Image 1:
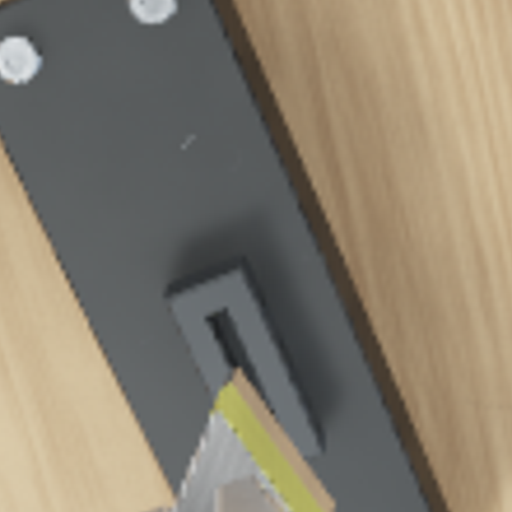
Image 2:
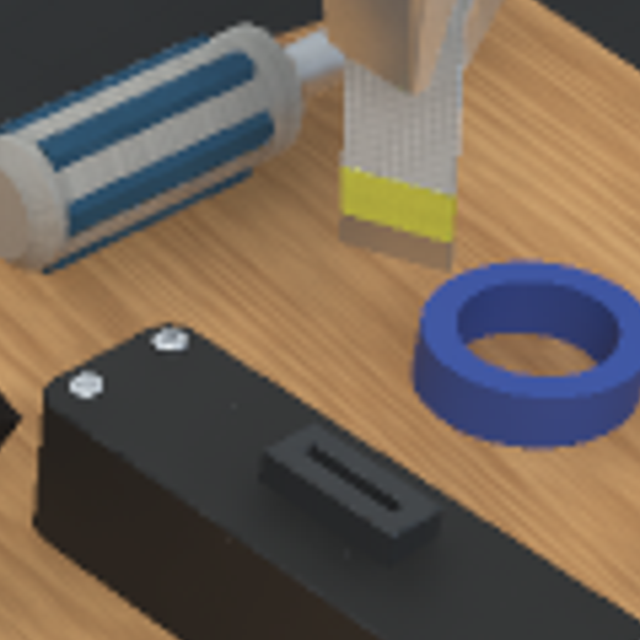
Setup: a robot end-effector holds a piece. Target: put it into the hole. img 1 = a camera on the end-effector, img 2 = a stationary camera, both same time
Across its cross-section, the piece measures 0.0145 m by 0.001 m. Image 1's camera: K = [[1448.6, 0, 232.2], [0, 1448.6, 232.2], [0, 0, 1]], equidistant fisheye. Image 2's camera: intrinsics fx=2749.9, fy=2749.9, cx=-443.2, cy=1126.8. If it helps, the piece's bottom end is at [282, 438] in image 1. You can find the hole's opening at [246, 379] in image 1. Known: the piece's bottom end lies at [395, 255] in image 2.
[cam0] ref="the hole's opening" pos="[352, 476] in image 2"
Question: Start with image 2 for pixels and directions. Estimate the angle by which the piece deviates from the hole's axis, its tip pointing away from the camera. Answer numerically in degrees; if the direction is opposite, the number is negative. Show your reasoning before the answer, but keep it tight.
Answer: If it were straight, the piece would be seen about 56° from end-on
It's seen about 57° from end-on
Its tail end leans 57 - 56 = 1° farther from the camera, so its tip points closer to the camera
So: -1

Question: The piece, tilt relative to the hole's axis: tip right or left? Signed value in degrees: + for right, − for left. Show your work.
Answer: Tip at [395, 255]
10 mm back along its center line: [398, 179]
If it were straight, that would be at [409, 180]
The difference has a component of 11.1 px left
At about 8.9 px/mm, that's 11.1 / 8.9 = 1.2 mm
Its tail end leans asin(1.2 / 10) = 7° that way, so its tip points right
So: 7

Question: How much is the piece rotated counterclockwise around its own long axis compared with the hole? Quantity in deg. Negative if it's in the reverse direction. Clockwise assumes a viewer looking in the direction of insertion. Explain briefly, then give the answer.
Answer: Across its tip, its midline runs from [342, 239] to [450, 270]
Matched to the hole, that would run from [350, 233] to [442, 277]
So it's rolled about 12° counterclockwise
So: 12

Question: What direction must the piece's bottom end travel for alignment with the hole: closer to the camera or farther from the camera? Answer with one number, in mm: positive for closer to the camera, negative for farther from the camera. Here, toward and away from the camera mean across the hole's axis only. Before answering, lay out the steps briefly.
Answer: Image 2: tip at [395, 255], hole at [352, 476]
Image 1: tip at [282, 438], hole at [246, 379]
Let g be the gap along the axis, d the offset away from image 2's camera, and s the offset to the right in image 2
s ≈ 0.0 mm
In image 2 it looks 25.8 mm out along the axis: 0.79 g + 0.61 d = 25.8
In image 1 it looks 4.9 mm out along the axis: 0.39 g - 0.82 d + 0.41 s = 4.9
Solving: g = 27.3 mm, d = 7.0 mm
So: 7.0
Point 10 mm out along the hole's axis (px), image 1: [244, 419]
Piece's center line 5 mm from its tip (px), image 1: [275, 461]
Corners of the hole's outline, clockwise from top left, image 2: [302, 450], [313, 444], [404, 504], [393, 510]
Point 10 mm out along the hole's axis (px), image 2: [365, 410]
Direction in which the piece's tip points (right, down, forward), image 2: [0.19, 0.64, 0.74]
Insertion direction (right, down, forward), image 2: [0.07, 0.62, 0.78]
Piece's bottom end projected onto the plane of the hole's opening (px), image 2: [359, 441]
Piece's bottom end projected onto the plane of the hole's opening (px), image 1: [280, 323]
